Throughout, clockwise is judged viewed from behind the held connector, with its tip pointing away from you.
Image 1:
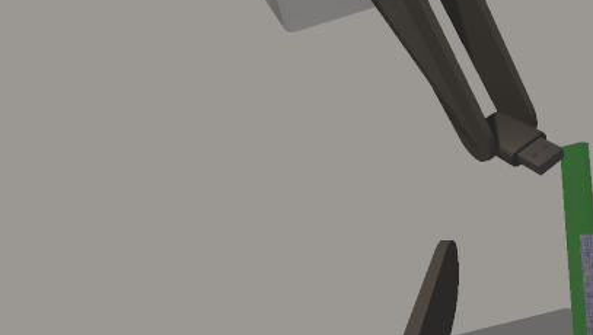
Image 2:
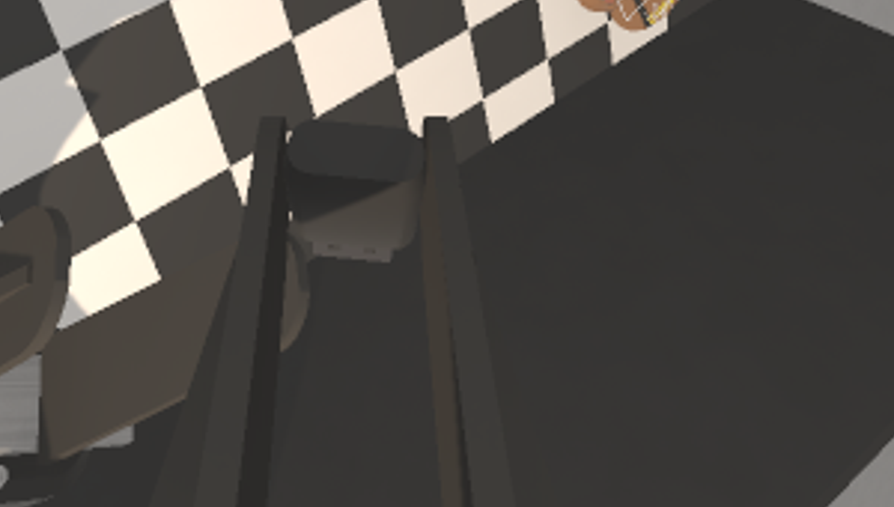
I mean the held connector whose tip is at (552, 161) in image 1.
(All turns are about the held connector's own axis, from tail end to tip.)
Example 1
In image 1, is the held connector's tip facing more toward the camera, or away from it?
toward
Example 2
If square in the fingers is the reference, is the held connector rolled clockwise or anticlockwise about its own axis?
clockwise
